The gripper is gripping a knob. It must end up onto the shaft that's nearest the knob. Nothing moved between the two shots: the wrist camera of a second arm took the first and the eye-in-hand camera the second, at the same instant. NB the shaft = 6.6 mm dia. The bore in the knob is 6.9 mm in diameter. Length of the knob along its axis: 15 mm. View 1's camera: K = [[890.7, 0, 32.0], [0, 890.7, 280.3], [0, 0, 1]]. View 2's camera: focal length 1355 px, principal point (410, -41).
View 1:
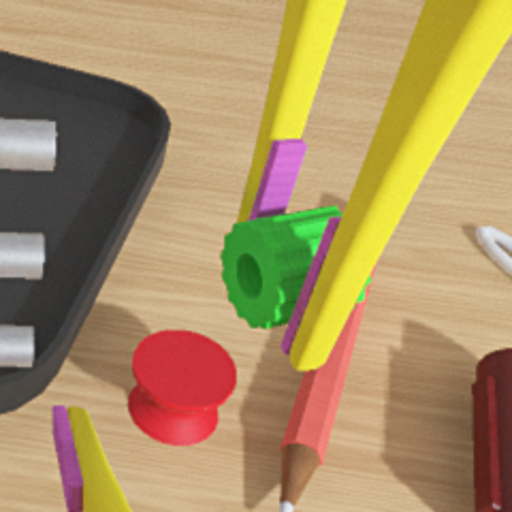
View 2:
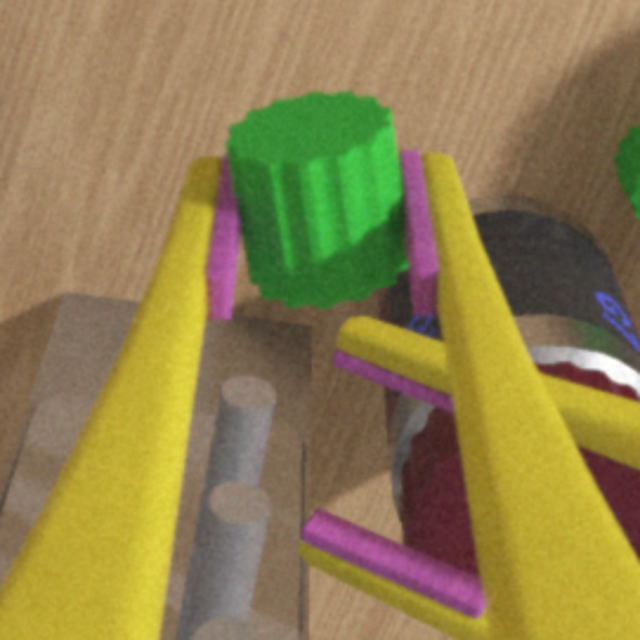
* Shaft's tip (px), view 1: (41, 256)
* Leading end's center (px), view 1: (248, 276)
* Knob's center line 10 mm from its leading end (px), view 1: (307, 264)
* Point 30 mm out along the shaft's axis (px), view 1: (240, 263)
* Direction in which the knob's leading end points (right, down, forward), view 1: [-0.94, 0.18, -0.29]
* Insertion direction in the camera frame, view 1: [-1.00, -0.04, -0.07]
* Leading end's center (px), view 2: (330, 263)
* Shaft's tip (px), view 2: (239, 502)
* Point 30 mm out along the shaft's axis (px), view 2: (288, 252)
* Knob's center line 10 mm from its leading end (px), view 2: (316, 173)
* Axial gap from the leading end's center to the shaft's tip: 30 mm
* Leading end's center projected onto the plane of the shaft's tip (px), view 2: (278, 515)
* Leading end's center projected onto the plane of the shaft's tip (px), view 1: (43, 268)
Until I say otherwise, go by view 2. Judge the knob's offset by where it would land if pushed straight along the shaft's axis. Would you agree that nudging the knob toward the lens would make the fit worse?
Yes
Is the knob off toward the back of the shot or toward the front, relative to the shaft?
Toward the front
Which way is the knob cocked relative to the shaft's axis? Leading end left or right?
Right
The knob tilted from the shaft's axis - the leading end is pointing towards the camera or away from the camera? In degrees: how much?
2.3° away
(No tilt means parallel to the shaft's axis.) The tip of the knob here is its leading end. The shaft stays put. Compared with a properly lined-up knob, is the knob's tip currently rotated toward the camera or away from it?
The tip is rotated 2.3° away from the camera.
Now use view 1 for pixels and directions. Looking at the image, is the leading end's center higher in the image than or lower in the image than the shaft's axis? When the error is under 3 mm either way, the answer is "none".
none
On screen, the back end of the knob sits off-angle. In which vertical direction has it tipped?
Up
